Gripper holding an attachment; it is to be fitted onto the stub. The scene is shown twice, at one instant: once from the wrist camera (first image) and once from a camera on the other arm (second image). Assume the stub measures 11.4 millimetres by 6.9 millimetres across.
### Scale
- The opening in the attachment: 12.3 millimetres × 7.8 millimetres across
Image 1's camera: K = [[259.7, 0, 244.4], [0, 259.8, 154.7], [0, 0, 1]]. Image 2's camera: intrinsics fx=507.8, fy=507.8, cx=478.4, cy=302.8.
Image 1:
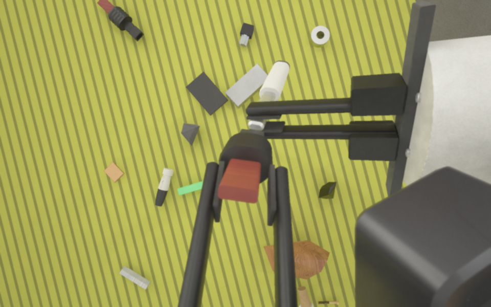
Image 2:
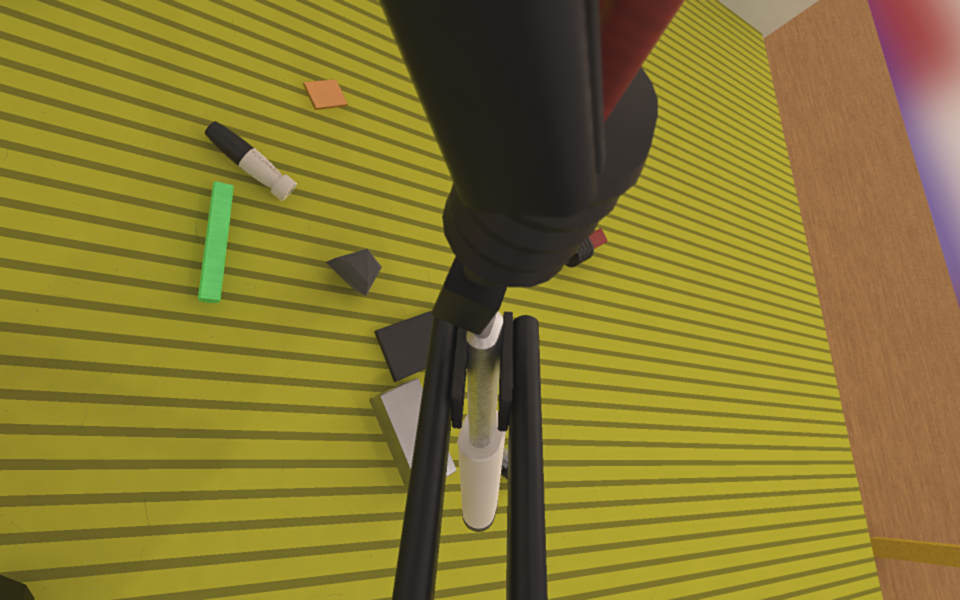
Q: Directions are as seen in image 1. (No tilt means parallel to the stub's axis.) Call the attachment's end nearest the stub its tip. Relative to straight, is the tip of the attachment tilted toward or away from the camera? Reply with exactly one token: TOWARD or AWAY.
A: AWAY

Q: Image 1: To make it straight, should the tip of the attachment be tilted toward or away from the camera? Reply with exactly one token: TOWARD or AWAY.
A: TOWARD

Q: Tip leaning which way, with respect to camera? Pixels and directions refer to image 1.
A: Away from the camera.

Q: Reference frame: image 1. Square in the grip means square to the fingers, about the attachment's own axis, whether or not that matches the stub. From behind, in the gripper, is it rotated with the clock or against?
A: with

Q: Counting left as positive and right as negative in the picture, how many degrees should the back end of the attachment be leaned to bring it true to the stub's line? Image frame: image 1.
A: 2.3°

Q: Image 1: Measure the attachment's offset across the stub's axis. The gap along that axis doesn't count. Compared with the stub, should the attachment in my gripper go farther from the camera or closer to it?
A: It should go closer to the camera.

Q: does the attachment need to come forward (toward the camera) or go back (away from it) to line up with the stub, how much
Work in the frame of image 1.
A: forward, 3.9 mm
